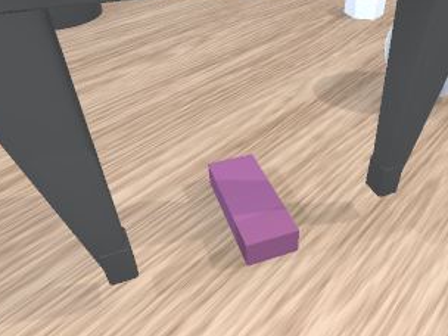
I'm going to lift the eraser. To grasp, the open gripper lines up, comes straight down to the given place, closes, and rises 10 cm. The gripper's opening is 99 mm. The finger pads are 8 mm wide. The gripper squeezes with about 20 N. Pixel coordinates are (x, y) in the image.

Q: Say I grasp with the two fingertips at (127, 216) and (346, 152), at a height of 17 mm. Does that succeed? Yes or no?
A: No
